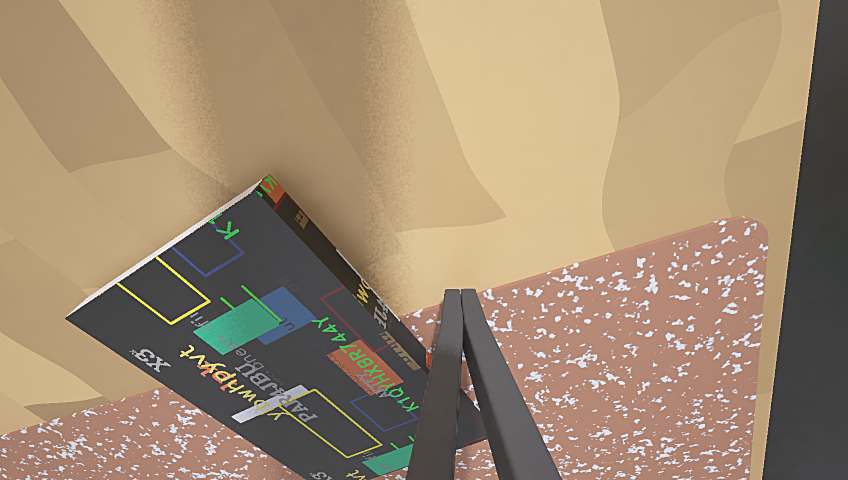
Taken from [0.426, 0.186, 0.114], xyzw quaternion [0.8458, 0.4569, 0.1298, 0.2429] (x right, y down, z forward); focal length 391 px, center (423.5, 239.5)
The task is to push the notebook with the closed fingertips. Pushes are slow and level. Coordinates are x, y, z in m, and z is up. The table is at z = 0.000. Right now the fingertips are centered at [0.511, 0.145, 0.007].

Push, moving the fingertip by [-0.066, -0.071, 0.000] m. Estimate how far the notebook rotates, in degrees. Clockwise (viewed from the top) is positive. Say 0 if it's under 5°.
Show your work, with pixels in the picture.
The push goes from [459, 304] to [180, 268].
In the picture, it goes mostly left.
The center of mass is at [305, 373].
The push's line passes above the center of mass.
Pushing left, above the center of mass, turns it counterclockwise.
Answer: -30

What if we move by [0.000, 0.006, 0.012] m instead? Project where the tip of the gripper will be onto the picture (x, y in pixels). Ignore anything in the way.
[478, 321]
